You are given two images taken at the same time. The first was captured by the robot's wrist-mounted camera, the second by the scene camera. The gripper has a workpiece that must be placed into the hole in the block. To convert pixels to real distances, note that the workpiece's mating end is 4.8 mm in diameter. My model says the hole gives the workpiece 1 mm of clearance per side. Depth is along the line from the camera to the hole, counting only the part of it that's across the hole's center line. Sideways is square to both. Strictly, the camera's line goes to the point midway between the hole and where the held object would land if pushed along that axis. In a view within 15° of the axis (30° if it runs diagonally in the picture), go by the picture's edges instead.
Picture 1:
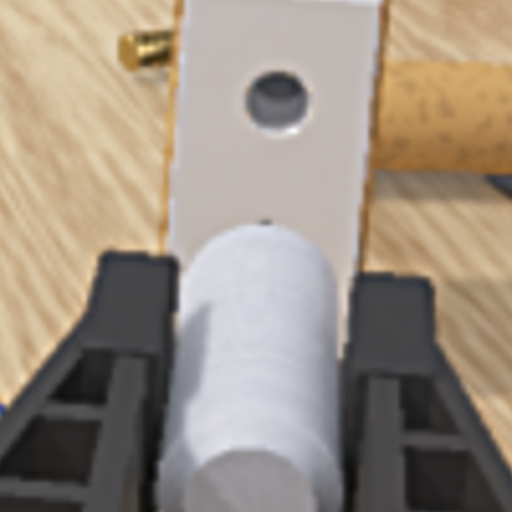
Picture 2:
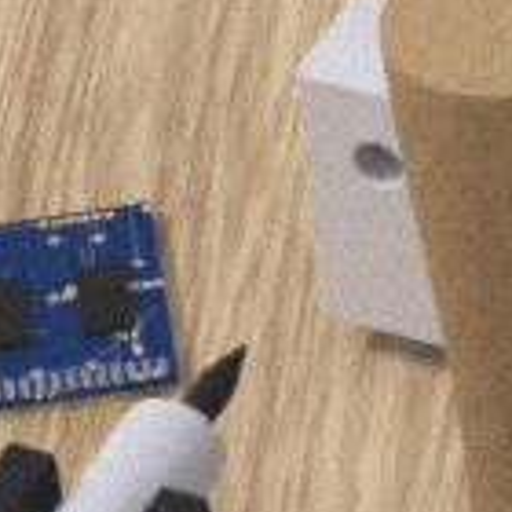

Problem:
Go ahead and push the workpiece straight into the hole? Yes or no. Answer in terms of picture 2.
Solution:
Yes. It's lined up and straight, so slide it straight in.
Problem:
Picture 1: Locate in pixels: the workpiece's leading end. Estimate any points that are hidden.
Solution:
(265, 223)
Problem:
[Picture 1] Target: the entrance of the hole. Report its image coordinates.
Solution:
(277, 103)
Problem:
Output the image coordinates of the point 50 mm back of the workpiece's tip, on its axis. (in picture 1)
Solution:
(251, 462)
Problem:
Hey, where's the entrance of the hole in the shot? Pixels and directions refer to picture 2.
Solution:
(378, 165)
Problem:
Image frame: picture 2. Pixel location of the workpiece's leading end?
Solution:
(245, 346)
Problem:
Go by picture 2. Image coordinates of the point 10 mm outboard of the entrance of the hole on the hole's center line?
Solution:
(343, 213)
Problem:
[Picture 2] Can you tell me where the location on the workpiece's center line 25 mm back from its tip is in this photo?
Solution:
(148, 480)
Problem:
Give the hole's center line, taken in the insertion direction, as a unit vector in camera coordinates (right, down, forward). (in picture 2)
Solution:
[0.39, -0.60, 0.69]
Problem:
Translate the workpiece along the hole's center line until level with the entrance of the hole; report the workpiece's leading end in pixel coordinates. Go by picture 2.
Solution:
(376, 163)
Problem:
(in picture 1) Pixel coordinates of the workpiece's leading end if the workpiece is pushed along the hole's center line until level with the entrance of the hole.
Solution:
(275, 101)
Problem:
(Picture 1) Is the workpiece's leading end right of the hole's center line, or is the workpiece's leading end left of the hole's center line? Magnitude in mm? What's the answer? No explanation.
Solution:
left, 0.3 mm
